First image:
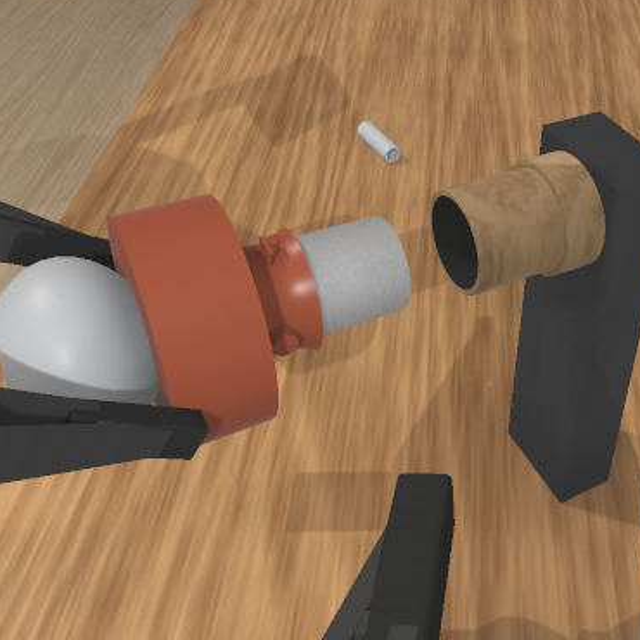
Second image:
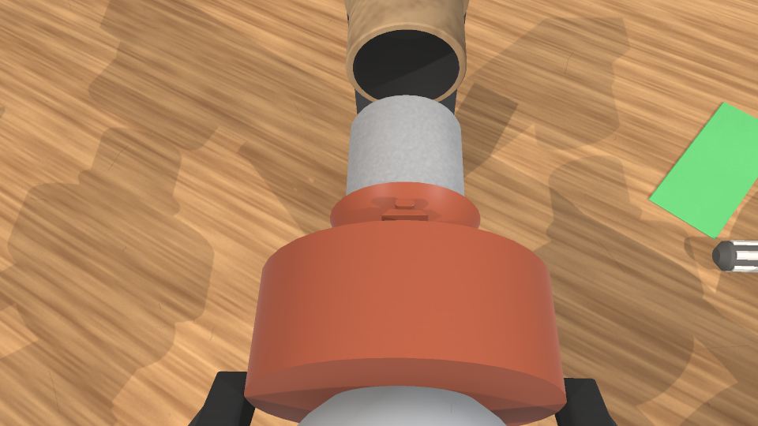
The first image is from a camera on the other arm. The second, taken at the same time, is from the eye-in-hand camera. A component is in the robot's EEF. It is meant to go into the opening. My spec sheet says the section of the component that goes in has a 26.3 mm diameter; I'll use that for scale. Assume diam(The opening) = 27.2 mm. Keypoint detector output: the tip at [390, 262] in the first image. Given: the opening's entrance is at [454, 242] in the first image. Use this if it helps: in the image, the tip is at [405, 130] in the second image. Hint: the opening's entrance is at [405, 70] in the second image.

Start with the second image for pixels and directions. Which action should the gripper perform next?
It's lined up and straight, so guide it straight in.
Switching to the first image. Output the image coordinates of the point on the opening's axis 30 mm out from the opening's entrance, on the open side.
[353, 273]
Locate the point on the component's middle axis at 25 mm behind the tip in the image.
[301, 288]
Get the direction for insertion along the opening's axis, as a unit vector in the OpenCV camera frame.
[0.85, -0.26, 0.45]
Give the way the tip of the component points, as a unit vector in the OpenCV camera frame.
[0.85, -0.25, 0.46]
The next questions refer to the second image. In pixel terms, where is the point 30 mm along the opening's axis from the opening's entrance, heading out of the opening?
[405, 167]
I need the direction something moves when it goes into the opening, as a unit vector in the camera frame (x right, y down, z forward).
[0.03, -0.86, 0.50]
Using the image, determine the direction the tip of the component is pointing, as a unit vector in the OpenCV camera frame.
[0.03, -0.86, 0.51]
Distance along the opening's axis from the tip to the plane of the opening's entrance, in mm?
19.3 mm
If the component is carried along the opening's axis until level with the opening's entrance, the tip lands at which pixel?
[405, 70]
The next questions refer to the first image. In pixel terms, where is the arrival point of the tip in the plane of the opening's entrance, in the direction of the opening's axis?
[454, 243]
